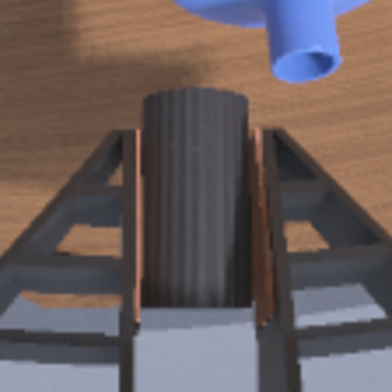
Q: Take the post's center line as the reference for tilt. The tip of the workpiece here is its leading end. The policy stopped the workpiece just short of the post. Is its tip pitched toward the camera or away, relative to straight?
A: Its tip is pitched toward the camera.
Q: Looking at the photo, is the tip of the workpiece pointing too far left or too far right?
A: It's pointing too far right.
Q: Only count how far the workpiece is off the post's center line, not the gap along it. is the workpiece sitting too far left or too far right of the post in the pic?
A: too far left
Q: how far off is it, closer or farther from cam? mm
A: farther, 3.0 mm
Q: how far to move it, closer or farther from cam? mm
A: closer, 3.0 mm
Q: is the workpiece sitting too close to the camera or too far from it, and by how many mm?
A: too far from the camera, 3.0 mm
